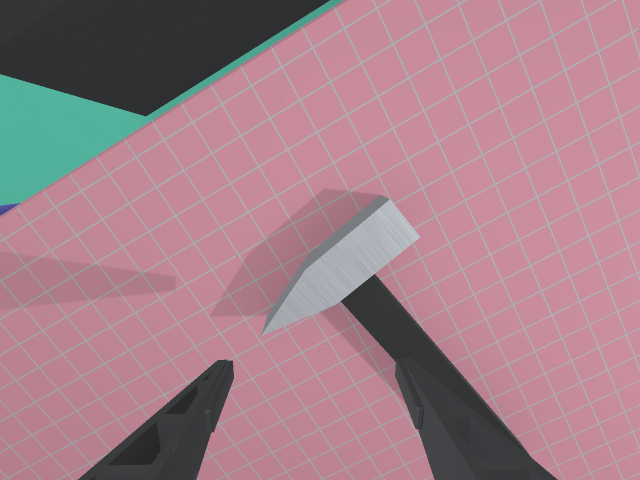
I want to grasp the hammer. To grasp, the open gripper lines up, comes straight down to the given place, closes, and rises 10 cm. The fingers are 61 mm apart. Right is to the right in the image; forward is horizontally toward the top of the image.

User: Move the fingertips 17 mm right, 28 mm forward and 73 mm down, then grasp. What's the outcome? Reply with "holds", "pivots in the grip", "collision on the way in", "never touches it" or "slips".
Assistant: collision on the way in

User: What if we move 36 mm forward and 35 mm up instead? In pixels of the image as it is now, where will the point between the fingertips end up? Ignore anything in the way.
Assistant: (314, 323)

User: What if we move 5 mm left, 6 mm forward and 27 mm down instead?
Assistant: (304, 319)
